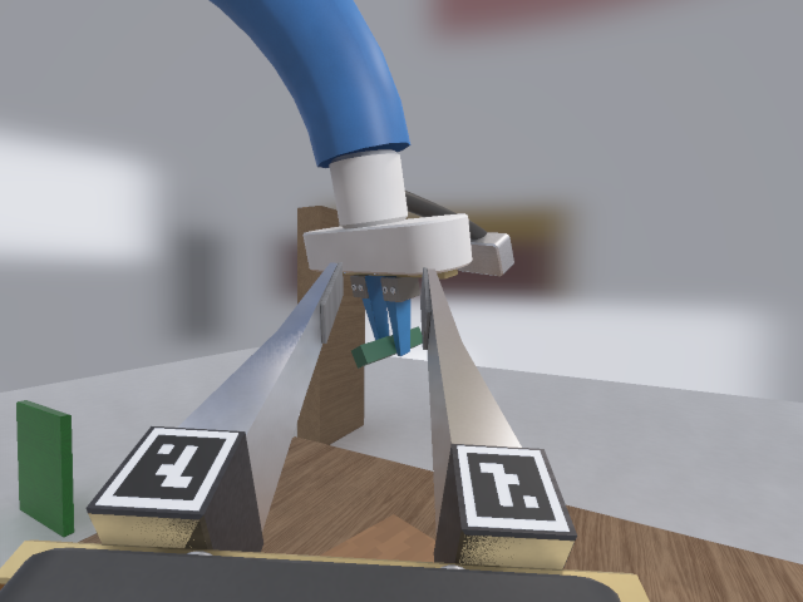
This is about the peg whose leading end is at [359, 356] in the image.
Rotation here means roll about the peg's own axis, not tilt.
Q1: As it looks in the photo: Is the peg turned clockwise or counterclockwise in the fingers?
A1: counterclockwise
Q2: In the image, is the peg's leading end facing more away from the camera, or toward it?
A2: toward
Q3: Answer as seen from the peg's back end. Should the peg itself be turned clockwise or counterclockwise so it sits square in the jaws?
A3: counterclockwise
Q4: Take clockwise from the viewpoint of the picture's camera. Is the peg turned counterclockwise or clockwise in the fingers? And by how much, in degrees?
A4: 27.5° counterclockwise
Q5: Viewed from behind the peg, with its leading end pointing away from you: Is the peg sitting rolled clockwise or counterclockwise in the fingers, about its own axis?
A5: clockwise
